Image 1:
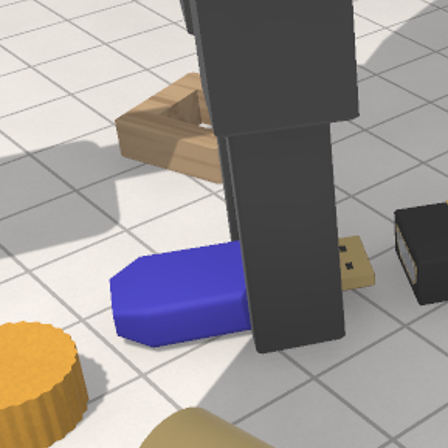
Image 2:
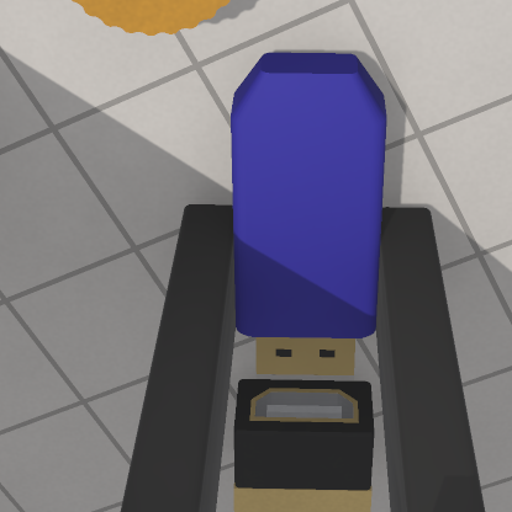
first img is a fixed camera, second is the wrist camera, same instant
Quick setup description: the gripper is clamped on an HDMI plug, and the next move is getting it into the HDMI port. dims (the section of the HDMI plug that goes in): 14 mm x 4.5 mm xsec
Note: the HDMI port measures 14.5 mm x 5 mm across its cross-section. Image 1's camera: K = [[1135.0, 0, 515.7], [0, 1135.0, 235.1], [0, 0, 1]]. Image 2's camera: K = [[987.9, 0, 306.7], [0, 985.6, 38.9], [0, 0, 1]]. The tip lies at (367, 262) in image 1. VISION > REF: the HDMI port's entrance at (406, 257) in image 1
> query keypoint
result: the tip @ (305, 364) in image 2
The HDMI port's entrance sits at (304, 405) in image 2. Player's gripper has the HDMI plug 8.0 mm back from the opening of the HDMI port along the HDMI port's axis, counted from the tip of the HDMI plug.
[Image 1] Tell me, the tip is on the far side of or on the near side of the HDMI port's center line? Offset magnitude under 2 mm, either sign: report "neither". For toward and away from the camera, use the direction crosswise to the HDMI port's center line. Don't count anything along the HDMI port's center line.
neither
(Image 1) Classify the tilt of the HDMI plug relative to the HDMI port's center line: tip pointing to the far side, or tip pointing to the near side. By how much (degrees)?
0 degrees
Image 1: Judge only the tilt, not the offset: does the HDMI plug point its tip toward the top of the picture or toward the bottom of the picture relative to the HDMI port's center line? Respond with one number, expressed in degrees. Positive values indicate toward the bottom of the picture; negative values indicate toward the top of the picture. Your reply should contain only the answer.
0
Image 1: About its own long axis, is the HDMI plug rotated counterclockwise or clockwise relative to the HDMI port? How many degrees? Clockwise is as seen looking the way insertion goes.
0 degrees
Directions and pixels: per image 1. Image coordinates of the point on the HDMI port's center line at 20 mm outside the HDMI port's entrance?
(308, 273)
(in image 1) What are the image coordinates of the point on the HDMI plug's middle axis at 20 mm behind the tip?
(267, 280)
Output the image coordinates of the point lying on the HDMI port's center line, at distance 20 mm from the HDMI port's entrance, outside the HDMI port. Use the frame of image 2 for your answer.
(306, 298)
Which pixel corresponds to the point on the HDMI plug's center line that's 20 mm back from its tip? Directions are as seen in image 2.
(306, 253)
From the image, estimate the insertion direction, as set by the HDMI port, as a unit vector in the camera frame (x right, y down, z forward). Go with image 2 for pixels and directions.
[-0.02, 0.90, 0.43]
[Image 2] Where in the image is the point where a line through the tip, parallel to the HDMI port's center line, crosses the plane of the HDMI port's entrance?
(304, 406)
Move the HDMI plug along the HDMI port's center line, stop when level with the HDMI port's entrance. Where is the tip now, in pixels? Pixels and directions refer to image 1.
(406, 256)
